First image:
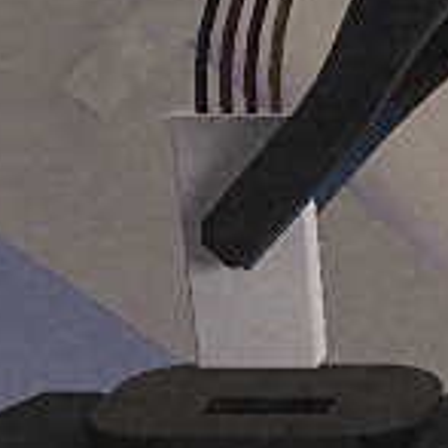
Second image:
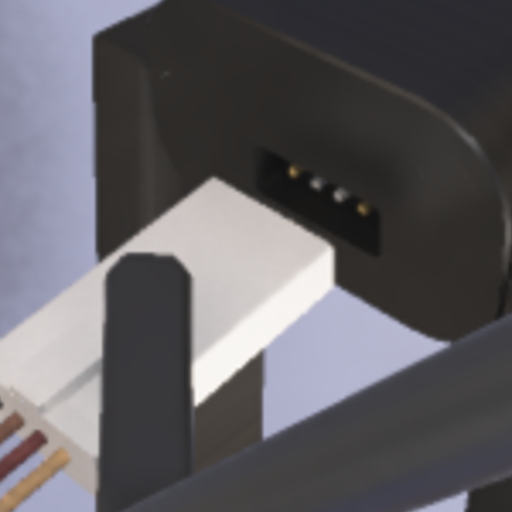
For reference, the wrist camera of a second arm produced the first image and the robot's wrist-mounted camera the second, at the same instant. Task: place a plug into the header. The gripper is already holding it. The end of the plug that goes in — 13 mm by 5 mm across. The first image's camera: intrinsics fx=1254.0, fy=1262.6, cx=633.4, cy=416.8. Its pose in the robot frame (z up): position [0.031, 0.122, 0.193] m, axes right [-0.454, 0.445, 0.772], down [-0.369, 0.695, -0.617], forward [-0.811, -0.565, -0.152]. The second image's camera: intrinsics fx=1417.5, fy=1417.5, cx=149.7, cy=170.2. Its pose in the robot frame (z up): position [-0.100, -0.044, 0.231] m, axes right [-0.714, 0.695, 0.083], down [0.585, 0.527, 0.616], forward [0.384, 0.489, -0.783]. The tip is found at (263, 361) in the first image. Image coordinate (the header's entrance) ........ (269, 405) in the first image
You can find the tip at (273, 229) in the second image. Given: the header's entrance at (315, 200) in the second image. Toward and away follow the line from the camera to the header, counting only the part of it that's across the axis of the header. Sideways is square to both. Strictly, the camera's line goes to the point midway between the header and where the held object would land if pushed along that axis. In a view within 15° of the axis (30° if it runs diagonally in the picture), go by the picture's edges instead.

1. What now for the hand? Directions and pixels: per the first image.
It's lined up and straight, so slide it straight in.

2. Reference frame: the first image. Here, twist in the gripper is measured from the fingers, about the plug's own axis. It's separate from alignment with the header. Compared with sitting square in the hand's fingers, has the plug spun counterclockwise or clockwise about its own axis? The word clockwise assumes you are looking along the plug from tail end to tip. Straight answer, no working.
counterclockwise

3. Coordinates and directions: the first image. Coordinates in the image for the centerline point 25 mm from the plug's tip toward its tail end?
(240, 128)

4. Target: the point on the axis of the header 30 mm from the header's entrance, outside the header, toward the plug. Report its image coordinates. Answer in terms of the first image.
(244, 129)

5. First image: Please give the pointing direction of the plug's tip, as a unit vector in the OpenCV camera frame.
[-0.01, 0.94, 0.35]

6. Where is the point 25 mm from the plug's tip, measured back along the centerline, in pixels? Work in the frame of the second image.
(46, 414)

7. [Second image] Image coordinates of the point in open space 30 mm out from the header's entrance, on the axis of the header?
(51, 418)

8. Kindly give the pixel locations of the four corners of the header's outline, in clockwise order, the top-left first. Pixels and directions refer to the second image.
(252, 141), (381, 210), (380, 261), (255, 190)

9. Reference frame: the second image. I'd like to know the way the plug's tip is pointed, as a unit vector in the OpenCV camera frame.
[0.71, -0.52, 0.48]

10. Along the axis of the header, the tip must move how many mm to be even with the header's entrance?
5.0 mm

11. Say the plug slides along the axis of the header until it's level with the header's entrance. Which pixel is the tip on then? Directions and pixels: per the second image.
(312, 197)

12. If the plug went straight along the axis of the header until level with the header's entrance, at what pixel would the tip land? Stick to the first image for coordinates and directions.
(267, 405)

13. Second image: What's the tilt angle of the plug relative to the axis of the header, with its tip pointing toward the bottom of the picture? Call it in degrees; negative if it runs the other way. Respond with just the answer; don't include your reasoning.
0

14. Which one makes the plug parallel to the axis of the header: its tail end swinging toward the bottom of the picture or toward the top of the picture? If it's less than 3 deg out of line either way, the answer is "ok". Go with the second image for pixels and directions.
ok
